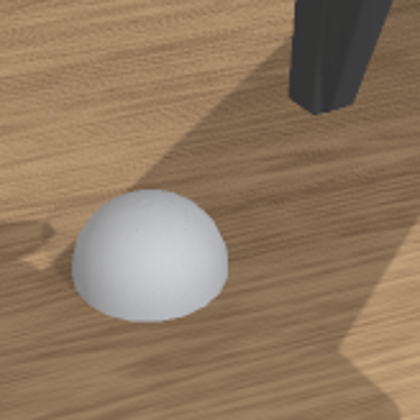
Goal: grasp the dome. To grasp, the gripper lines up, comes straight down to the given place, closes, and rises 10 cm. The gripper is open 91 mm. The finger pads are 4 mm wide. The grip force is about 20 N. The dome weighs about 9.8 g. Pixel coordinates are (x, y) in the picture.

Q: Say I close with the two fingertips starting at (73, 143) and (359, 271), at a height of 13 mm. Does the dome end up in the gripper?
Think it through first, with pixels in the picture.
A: Way in: clear.
The fingers overlap it by 1 mm from their tips.
They only catch its edge, so the first finger pushes it aside.
Answer: No
